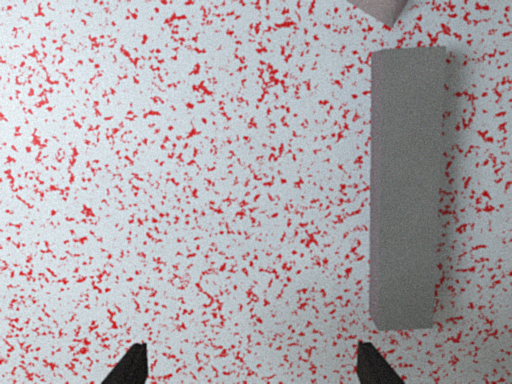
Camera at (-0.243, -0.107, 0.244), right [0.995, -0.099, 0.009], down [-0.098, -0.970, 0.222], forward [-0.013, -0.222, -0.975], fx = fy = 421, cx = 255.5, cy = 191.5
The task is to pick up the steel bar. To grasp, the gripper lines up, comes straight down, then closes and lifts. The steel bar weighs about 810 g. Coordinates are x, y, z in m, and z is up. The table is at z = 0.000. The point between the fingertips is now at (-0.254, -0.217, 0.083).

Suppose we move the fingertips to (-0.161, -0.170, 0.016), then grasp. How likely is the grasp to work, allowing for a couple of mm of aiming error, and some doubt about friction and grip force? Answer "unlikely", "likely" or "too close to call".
likely

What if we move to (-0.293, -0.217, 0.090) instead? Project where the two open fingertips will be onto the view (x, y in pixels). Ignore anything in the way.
(49, 378) and (267, 376)

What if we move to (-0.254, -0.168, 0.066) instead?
(140, 238) and (342, 237)

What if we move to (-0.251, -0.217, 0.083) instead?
(153, 357) and (362, 356)

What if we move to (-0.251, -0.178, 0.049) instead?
(157, 245) and (341, 244)

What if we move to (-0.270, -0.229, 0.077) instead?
(120, 377) and (320, 375)

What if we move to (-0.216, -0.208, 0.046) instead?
(236, 292) and (412, 292)
